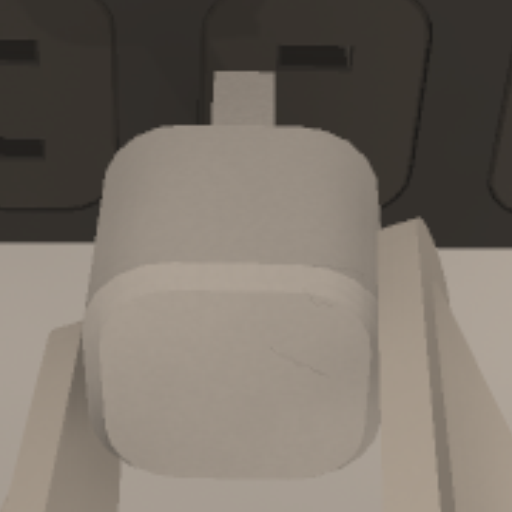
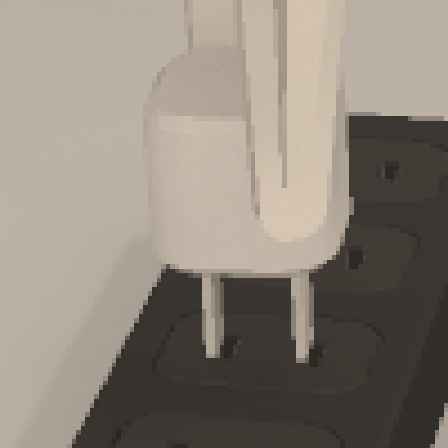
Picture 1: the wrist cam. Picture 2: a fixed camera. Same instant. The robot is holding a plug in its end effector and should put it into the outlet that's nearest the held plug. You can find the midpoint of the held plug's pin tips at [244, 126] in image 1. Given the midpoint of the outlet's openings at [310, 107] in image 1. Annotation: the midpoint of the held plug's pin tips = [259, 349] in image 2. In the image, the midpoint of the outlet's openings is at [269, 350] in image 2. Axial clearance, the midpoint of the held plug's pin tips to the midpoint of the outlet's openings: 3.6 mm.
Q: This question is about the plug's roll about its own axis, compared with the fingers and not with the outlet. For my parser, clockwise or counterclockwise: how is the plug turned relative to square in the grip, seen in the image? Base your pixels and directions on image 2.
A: clockwise

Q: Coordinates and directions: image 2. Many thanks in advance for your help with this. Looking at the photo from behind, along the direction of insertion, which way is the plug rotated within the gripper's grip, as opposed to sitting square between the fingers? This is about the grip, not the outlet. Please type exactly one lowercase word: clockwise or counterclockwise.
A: clockwise

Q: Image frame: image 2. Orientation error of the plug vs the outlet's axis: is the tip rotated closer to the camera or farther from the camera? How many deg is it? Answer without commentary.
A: farther, 2°

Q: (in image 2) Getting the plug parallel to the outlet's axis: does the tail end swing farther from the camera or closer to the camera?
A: farther

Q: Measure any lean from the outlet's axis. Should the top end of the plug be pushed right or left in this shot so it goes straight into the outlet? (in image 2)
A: Right.

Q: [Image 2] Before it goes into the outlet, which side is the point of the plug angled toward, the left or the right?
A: It's angled toward the right.

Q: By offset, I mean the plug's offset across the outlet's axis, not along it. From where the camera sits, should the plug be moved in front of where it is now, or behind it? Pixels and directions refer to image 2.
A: behind
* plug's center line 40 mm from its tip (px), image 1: [235, 380]
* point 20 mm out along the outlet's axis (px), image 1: [322, 223]
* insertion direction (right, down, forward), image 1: [-0.03, -0.70, 0.71]
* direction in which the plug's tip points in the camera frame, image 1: [0.02, -0.67, 0.74]
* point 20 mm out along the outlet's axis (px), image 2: [268, 221]
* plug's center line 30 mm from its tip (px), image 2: [248, 156]
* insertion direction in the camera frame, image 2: [0.01, 0.90, 0.44]
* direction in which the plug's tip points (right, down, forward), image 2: [0.06, 0.88, 0.48]
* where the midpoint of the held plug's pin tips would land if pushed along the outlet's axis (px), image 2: [259, 372]
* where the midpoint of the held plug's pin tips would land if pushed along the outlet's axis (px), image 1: [243, 106]

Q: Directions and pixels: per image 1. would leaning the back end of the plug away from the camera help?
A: yes

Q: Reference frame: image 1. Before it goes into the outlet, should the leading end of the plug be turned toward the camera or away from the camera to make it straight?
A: toward
